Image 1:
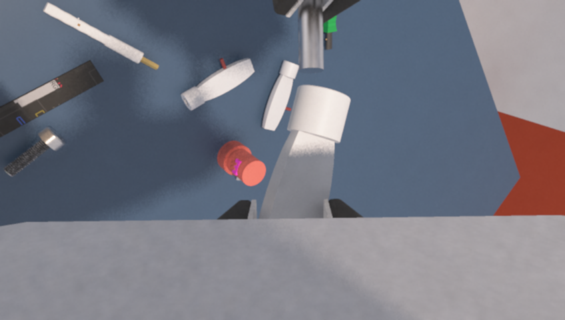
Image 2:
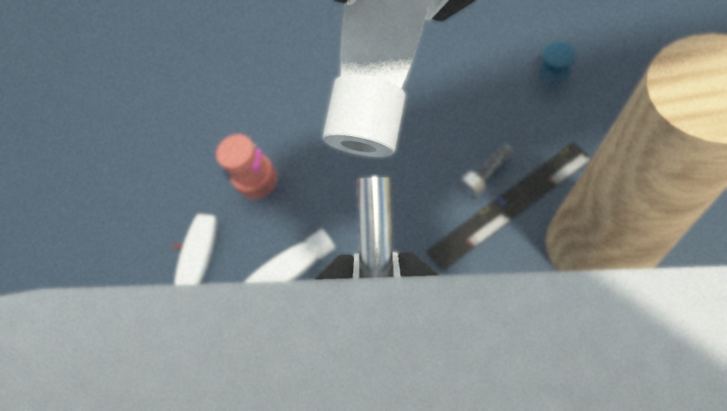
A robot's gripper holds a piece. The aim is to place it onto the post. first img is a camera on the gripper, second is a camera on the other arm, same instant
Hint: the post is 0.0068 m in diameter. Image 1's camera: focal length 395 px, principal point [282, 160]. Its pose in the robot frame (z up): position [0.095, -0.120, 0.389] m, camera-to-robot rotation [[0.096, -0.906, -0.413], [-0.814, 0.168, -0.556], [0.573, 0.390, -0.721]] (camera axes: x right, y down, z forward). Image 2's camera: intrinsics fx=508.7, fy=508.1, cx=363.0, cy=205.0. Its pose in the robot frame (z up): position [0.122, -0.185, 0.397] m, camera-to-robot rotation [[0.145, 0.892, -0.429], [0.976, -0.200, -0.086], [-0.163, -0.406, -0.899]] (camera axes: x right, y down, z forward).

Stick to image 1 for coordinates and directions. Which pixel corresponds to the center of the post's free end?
[311, 70]
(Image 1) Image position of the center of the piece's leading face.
[324, 93]
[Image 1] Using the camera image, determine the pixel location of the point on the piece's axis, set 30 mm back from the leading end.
[296, 201]
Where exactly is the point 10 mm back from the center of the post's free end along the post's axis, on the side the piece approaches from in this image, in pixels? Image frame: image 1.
[311, 107]
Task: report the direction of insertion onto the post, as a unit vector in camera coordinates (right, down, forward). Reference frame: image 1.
[-0.02, -1.00, 0.02]
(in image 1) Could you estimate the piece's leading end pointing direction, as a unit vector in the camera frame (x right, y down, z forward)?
[0.25, -0.97, 0.01]
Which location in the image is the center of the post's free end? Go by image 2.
[373, 178]
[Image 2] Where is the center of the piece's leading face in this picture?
[358, 146]
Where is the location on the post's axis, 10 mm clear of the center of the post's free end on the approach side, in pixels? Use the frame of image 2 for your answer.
[371, 129]
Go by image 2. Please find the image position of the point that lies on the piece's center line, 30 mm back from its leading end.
[386, 7]
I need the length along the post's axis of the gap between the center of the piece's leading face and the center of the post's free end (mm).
6 mm
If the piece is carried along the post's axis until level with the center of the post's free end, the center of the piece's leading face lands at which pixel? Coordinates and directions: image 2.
[359, 178]
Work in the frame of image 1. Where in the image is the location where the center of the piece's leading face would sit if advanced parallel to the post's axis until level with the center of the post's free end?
[323, 70]
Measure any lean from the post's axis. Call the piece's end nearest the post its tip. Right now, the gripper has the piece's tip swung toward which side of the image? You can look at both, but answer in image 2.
Left
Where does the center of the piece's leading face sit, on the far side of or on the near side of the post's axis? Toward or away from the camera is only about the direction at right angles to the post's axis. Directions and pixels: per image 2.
near side
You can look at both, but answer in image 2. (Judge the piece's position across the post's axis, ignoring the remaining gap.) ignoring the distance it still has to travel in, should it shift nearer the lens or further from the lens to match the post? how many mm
further from the lens, 2 mm
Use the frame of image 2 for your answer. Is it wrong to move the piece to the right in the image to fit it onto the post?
No
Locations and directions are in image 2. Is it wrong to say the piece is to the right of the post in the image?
Yes
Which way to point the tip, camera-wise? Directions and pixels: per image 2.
Away from the camera.
